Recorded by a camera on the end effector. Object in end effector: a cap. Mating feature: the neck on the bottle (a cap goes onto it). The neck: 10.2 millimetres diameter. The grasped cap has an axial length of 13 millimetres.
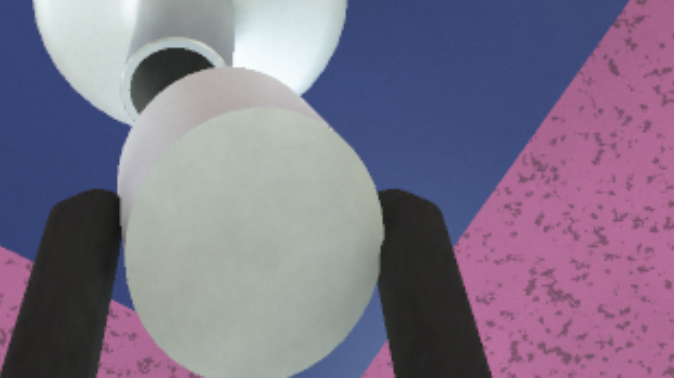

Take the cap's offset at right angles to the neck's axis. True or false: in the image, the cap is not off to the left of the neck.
True
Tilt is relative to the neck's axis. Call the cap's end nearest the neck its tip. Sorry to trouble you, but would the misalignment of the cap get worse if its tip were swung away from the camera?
Yes
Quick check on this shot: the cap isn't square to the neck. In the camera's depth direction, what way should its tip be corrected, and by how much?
Toward the camera, 19°
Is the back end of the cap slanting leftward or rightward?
It slants rightward.
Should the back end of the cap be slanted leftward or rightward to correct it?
It should be slanted leftward.
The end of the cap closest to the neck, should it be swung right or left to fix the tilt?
It should be swung right.
